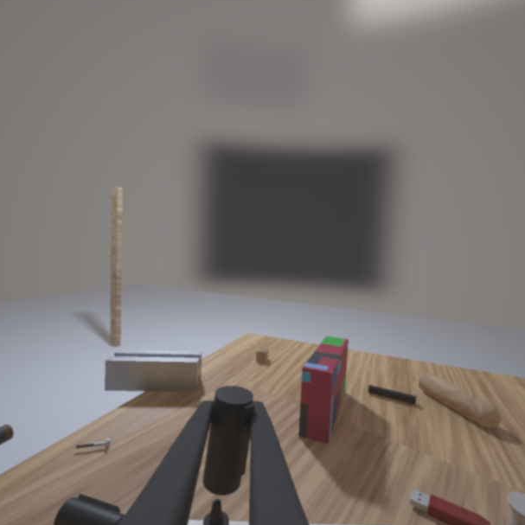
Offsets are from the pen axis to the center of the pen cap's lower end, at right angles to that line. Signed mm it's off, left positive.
-2.0 mm
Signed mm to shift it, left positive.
2.0 mm
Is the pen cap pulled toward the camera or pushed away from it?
pushed
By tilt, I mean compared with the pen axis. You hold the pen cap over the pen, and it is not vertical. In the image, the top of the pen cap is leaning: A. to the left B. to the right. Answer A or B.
B
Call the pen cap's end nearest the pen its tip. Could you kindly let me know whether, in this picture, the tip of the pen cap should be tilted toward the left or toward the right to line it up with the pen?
The tip should be tilted toward the right.
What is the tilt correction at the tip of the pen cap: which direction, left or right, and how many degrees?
Right, 6°
